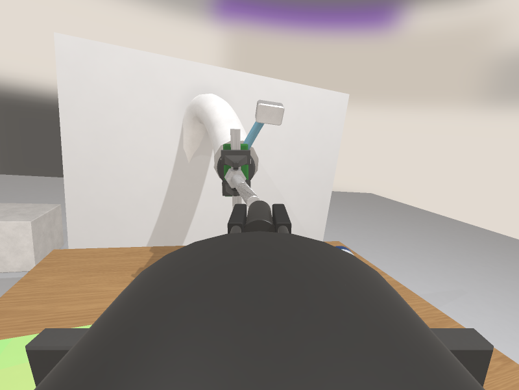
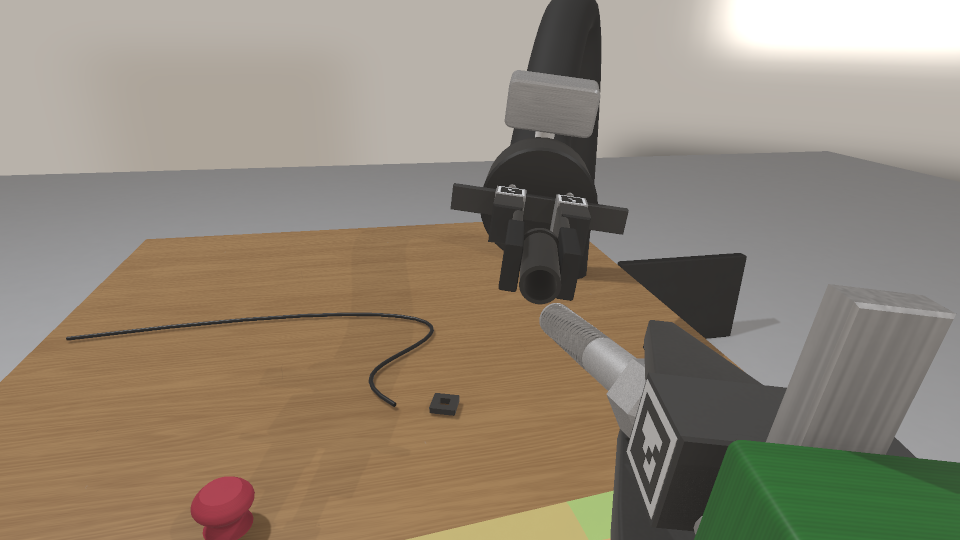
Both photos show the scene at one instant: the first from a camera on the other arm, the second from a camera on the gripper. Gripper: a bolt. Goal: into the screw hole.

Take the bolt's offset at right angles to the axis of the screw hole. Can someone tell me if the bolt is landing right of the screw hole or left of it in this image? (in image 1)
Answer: It's landing left of it.
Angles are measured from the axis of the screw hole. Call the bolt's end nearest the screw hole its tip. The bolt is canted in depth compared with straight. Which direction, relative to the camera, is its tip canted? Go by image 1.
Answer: Away from the camera
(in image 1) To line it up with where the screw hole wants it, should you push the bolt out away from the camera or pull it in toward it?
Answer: Pull in
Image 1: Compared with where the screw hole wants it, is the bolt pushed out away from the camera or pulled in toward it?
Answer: Pushed out
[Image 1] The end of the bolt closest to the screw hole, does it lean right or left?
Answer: It leans right.
